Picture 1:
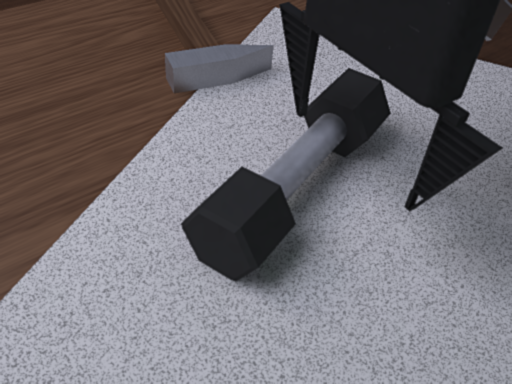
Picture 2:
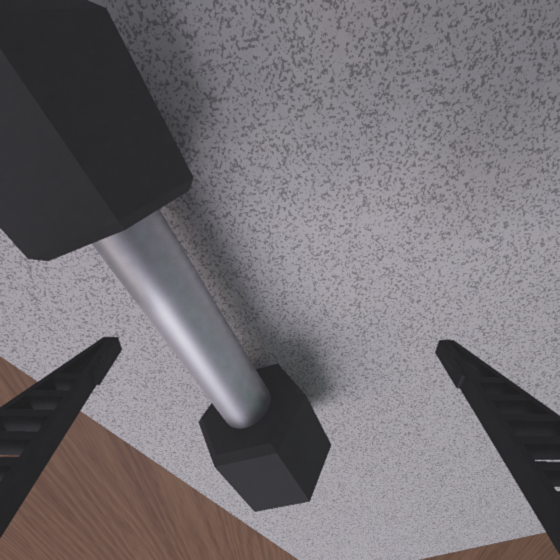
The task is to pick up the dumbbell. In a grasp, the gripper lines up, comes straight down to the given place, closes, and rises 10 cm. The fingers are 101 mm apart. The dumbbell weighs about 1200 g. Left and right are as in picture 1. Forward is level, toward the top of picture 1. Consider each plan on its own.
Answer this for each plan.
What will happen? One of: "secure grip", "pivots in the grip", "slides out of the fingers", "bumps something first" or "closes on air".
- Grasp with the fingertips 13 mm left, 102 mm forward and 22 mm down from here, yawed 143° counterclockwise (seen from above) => bumps something first
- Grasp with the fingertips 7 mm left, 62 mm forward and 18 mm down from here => slides out of the fingers
